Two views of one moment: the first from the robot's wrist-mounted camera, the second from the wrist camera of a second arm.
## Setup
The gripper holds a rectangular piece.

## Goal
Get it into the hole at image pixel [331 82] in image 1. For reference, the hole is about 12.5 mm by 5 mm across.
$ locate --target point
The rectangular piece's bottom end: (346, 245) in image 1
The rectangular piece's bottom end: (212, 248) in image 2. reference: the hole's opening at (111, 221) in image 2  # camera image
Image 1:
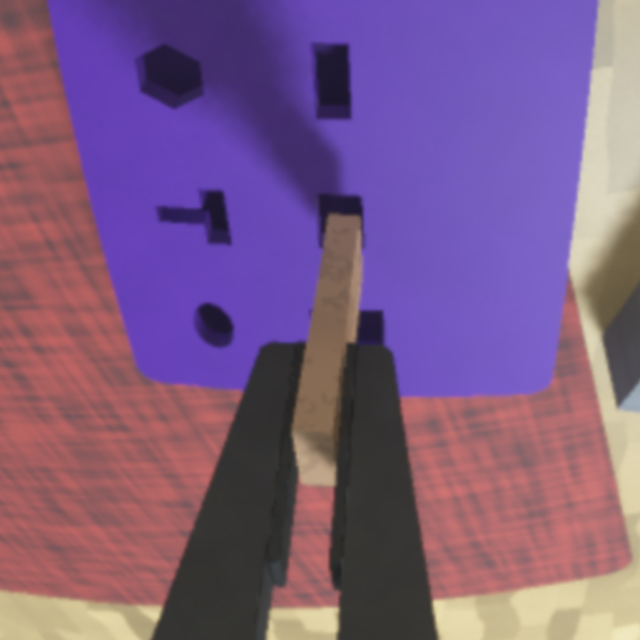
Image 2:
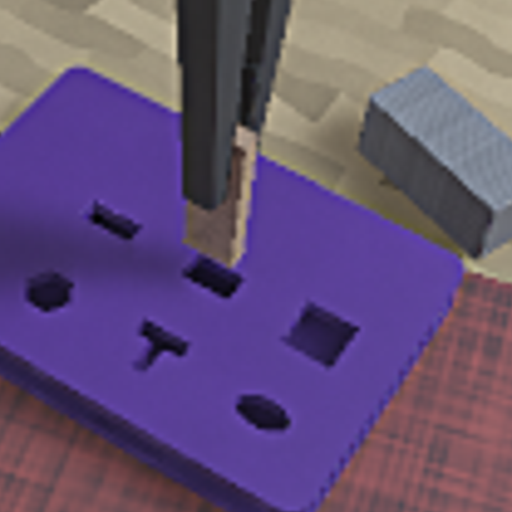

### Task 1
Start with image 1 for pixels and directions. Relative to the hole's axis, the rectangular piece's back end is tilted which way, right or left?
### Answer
left
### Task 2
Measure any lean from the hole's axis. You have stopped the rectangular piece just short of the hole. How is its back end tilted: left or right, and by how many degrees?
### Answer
Left, 1.5°
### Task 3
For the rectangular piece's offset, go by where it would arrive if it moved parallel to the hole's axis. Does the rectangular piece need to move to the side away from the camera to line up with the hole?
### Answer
No
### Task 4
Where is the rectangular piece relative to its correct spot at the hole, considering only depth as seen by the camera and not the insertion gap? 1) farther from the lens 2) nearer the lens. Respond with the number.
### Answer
1
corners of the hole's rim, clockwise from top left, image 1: (311, 43), (348, 43), (351, 119), (316, 119)
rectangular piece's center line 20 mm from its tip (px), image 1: (331, 346)
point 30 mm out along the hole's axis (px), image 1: (308, 225)
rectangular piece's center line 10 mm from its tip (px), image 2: (215, 219)
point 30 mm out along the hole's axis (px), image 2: (114, 128)
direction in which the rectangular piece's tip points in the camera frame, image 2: [0.00, 0.58, 0.81]
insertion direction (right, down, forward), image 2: [-0.02, 0.60, 0.80]
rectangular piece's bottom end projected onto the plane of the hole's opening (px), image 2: (210, 268)
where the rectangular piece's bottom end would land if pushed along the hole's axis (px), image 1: (349, 215)
